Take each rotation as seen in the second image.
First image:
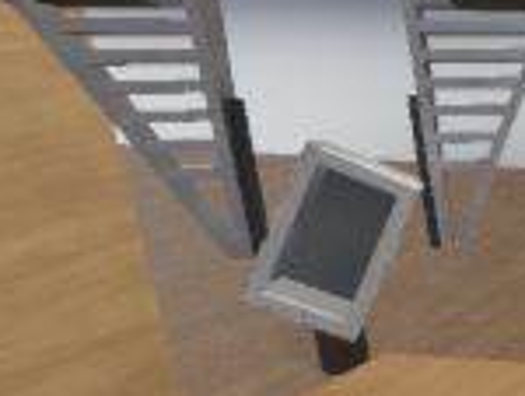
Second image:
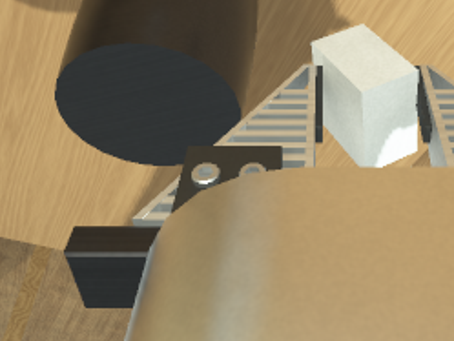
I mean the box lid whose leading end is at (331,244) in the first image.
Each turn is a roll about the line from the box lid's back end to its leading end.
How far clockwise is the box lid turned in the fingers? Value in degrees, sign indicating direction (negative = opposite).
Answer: -28
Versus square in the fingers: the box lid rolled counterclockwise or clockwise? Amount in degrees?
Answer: counterclockwise, 28 deg
